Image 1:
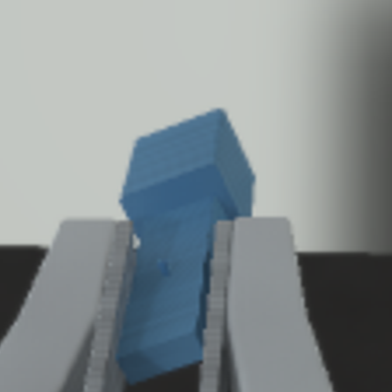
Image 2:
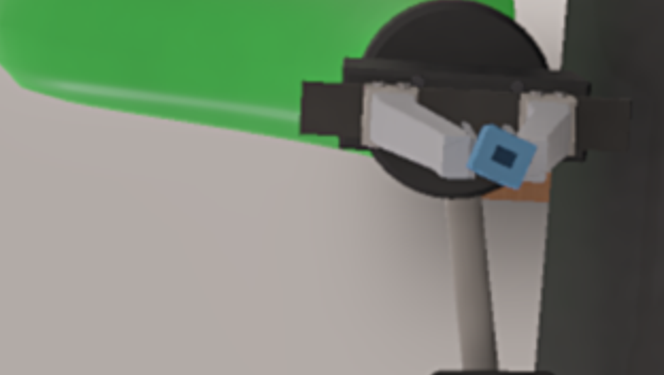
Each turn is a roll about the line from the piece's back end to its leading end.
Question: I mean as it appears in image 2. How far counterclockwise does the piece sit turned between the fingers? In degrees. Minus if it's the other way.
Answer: -21
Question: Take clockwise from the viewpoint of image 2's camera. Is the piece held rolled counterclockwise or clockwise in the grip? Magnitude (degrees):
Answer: Clockwise, 21°
